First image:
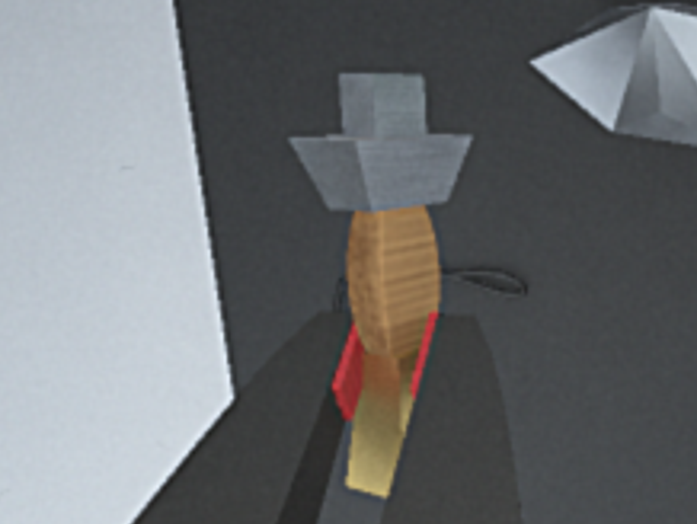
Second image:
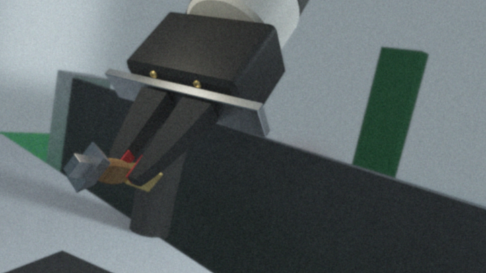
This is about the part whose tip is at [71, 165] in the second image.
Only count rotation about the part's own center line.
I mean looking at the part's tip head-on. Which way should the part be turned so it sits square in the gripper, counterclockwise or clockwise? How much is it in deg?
Counterclockwise, 27 deg
